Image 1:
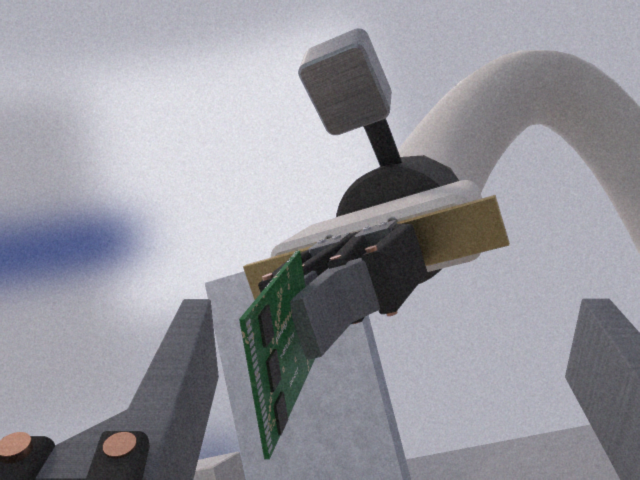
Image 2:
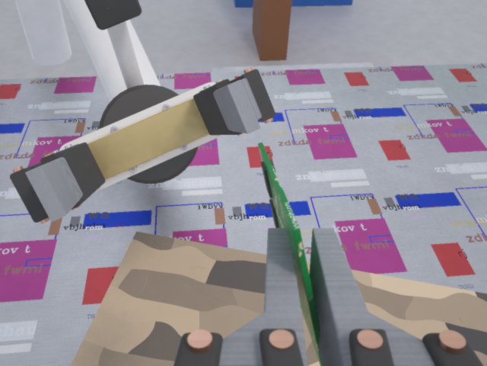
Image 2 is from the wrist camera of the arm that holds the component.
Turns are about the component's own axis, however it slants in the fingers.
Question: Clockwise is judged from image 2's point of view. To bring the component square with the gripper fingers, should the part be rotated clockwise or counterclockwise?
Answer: Clockwise
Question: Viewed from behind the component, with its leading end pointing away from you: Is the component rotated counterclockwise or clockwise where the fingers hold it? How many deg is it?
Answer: 12° counterclockwise
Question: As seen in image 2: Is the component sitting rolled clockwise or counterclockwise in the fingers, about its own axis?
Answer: Counterclockwise
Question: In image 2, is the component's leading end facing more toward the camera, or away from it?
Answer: Away
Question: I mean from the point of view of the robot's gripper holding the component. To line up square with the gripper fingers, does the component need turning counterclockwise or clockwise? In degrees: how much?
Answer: 12° clockwise
